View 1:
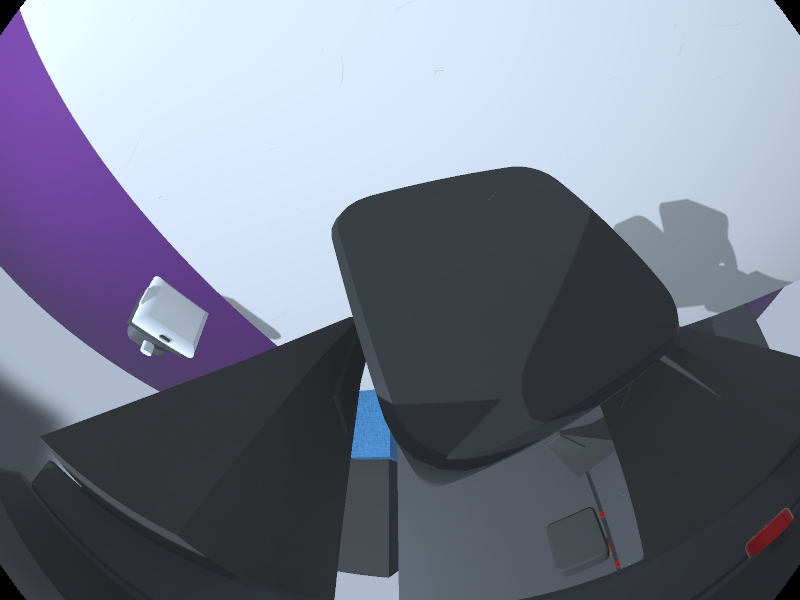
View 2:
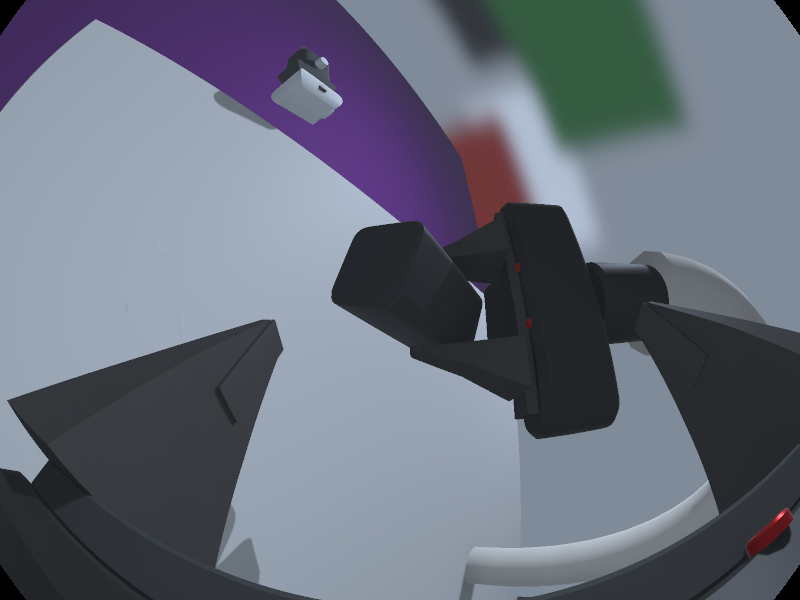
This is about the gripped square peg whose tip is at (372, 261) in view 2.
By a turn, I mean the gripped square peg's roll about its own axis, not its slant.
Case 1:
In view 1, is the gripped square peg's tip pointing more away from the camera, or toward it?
away
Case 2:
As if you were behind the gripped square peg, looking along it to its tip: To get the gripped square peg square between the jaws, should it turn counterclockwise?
no
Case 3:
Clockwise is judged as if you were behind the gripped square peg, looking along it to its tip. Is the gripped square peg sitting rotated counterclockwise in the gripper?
yes
